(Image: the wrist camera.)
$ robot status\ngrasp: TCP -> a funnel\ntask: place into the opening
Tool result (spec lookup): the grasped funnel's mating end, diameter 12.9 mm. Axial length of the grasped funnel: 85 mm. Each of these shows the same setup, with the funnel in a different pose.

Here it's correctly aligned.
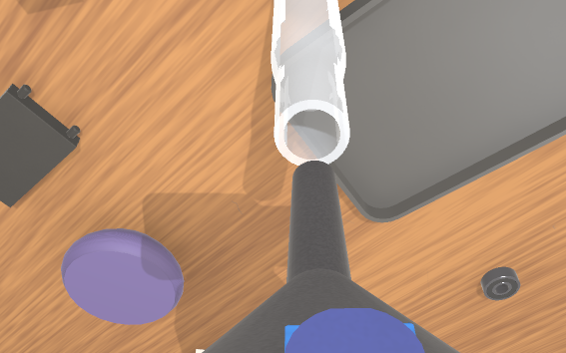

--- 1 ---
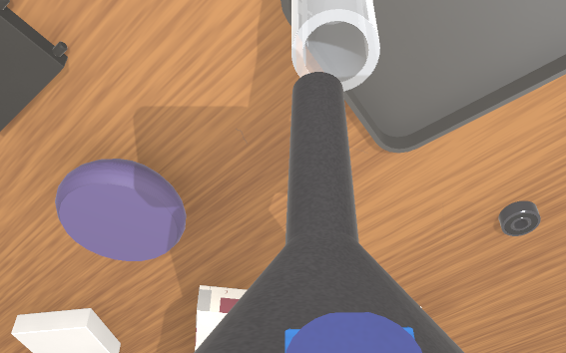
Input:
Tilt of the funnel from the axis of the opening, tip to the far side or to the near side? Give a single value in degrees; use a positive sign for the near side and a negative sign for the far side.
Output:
9

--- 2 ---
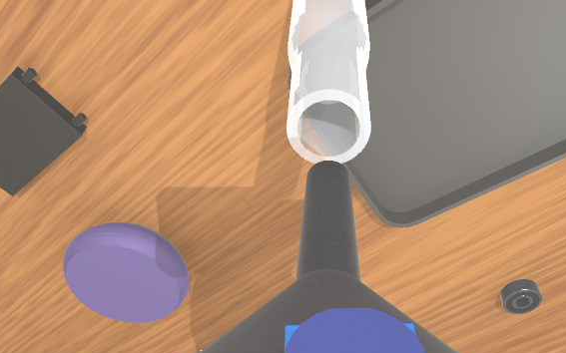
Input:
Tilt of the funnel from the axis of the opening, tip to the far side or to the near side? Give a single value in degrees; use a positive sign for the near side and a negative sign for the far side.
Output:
0
